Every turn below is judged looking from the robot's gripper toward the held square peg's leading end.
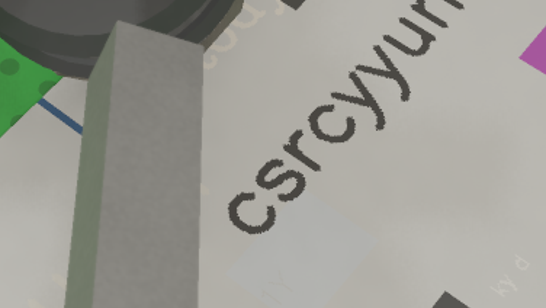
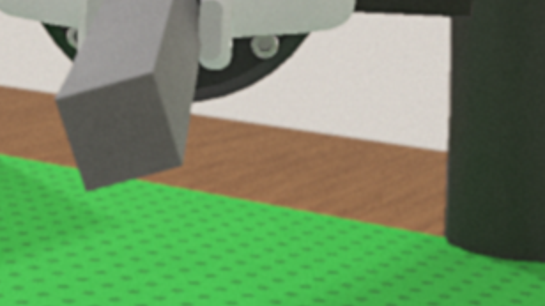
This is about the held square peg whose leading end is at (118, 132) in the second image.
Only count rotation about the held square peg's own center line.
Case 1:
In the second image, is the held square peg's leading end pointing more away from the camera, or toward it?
toward
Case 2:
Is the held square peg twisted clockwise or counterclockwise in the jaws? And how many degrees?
clockwise, 19 degrees
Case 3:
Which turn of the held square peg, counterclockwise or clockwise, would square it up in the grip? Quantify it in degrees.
counterclockwise, 19 degrees
